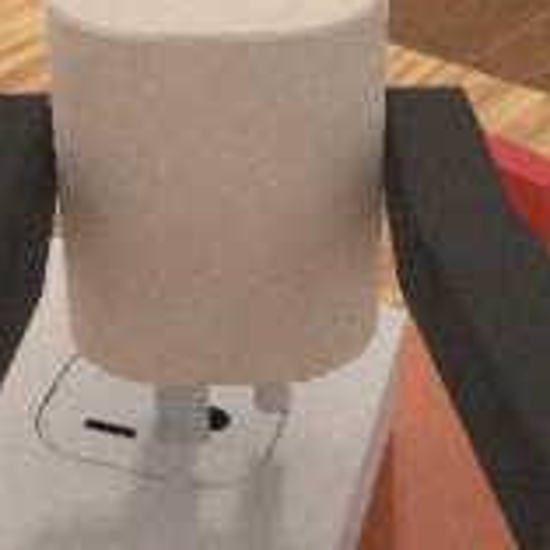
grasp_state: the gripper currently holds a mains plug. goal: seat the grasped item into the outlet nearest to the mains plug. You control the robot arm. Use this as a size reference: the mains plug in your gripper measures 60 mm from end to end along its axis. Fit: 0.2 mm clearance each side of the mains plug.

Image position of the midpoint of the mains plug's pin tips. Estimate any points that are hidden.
(225, 404)
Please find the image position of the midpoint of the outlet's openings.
(165, 408)
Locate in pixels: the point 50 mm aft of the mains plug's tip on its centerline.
(217, 51)
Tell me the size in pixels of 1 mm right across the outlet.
7.9
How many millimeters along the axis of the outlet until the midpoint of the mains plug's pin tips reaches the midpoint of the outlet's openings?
3 mm
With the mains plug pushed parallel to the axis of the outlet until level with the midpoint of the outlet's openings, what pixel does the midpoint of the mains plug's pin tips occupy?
(223, 427)
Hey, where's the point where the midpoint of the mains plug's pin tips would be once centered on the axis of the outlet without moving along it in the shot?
(167, 385)
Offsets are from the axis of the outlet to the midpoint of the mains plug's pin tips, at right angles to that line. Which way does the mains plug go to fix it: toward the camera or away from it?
Away from the camera, 3 mm.
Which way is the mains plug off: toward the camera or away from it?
Toward the camera, 3 mm.
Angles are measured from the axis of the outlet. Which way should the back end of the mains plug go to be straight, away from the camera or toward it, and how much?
Away from the camera, 5.6 degrees.
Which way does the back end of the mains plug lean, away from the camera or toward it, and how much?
Toward the camera, 5.6 degrees.
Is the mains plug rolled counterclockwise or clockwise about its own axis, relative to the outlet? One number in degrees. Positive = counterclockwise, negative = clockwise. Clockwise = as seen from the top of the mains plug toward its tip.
15.2
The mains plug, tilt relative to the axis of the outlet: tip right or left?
right
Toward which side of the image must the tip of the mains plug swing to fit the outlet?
Left
